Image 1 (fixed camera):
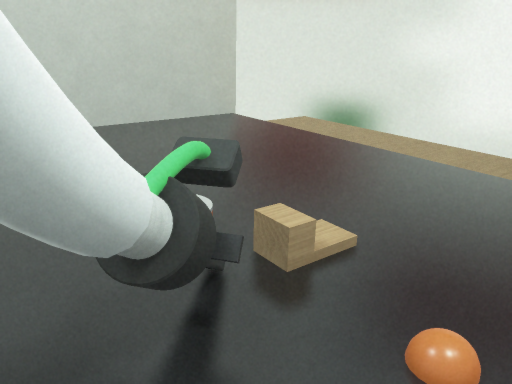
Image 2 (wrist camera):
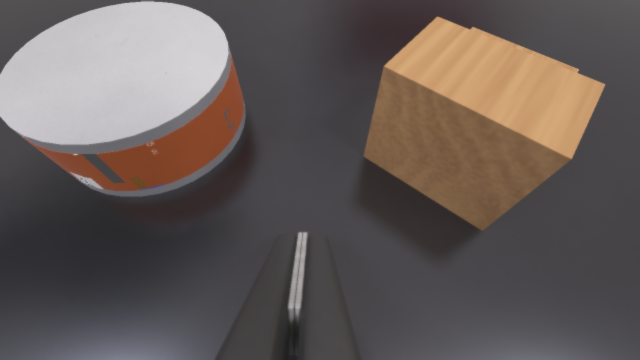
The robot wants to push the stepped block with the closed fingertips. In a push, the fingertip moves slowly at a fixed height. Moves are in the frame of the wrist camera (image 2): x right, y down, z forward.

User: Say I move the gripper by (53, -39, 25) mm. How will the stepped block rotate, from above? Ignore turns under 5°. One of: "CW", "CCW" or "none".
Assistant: none

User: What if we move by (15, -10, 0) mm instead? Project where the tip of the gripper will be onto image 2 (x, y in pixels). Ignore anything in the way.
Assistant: (344, 223)

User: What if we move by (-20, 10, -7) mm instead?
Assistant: (240, 288)

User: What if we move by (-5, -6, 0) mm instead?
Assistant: (287, 234)

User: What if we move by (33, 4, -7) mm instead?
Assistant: (402, 268)
